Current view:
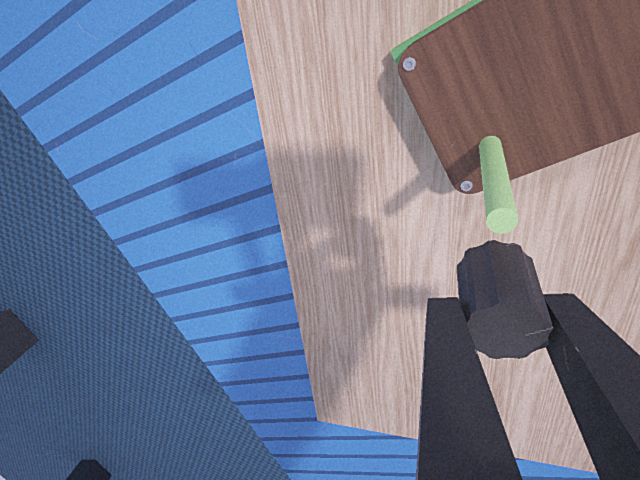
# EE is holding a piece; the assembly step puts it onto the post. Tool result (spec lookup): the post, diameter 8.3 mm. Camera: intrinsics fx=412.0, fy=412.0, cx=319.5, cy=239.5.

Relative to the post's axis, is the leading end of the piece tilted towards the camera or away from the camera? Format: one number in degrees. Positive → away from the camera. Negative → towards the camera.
-5.7
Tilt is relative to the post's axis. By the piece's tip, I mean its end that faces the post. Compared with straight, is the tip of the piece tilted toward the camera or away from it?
The tip is tilted 5.7° toward the camera.
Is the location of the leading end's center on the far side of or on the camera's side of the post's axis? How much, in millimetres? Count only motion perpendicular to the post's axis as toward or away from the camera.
Far side, 0.2 mm
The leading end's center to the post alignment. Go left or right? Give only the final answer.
Right
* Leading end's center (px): (493, 267)
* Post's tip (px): (502, 220)
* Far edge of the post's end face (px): (503, 233)
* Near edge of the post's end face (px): (500, 208)
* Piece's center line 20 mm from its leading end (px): (505, 330)
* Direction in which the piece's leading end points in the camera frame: [0.21, -0.60, 0.77]
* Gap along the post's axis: 22.0 mm
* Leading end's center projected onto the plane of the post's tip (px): (489, 223)
